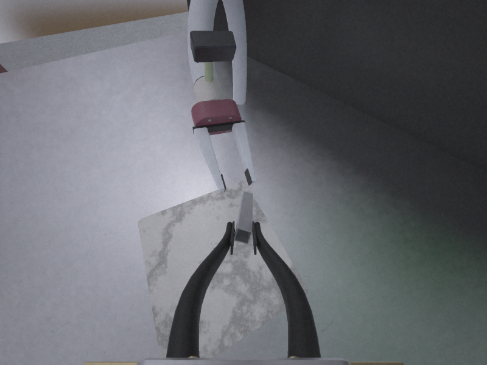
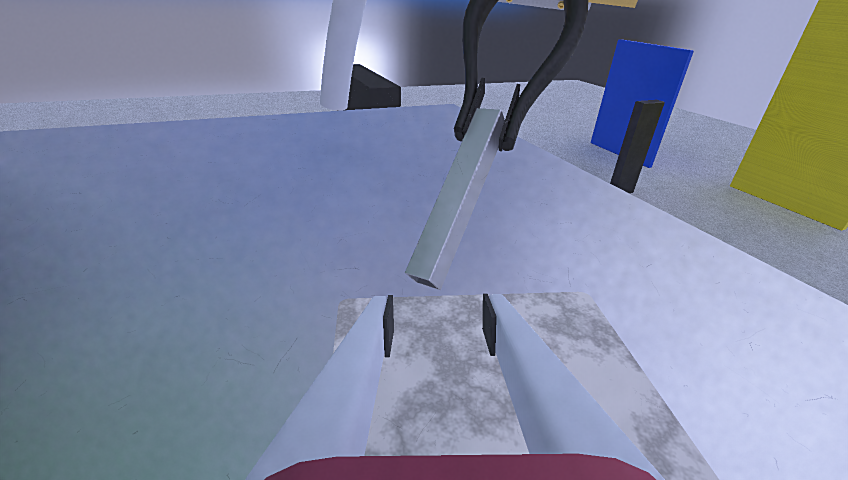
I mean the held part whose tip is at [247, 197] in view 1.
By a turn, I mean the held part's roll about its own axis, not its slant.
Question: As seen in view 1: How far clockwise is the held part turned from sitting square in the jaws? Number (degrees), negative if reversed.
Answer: 15

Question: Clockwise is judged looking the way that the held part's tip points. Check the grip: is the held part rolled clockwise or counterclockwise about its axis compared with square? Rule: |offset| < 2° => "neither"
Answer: clockwise

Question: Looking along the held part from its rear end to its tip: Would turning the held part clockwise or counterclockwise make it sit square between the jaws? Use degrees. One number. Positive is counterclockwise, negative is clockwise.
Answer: 15
